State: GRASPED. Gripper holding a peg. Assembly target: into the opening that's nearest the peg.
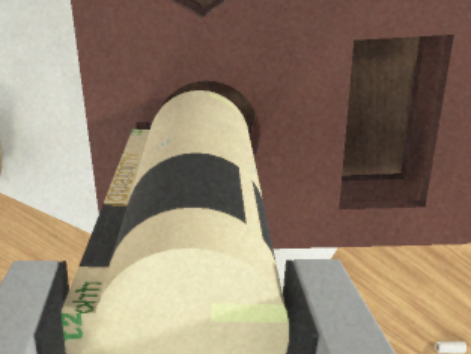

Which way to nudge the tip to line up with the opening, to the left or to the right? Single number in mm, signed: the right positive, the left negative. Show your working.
Tip at (198, 142), opening at (205, 137)
Gap along the axis ≈ 6.9 mm
Pushed straight in, it lands at (199, 137)
Its miss has a component of 6.4 px to the left
Scale that way ≈ 2.58 px/mm
Offset = 6.4 / 2.58 = 2.5 mm
Answer: 2.5
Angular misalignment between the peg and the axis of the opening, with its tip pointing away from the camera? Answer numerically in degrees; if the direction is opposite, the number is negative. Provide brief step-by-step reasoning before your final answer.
If it were straight, the peg would be seen about 16° from end-on
It's seen about 16° from end-on
Its back end leans 16 - 16 = 0°
Answer: 0
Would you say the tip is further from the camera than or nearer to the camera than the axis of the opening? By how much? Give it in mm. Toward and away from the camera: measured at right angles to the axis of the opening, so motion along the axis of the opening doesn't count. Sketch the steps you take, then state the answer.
Tip at (198, 142), opening at (205, 137)
Gap along the axis ≈ 6.9 mm
Pushed straight in, it lands at (199, 137)
Its miss has a component of 0.9 px further from the camera
Scale that way ≈ 2.59 px/mm
Offset = 0.9 / 2.59 = 0.3 mm
Answer: further, 0.3 mm
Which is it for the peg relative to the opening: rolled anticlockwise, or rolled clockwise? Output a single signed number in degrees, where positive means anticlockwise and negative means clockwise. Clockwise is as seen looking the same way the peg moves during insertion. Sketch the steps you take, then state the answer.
Across its tip, its midline runs from (141, 142) to (257, 143)
Matched to the opening, that would run from (141, 145) to (257, 139)
So it's rolled about 3° clockwise
Answer: -3
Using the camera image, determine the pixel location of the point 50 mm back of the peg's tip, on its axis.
(196, 188)
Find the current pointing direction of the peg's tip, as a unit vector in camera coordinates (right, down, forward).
[0.05, -0.52, 0.85]
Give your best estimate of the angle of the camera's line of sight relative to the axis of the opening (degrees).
16°
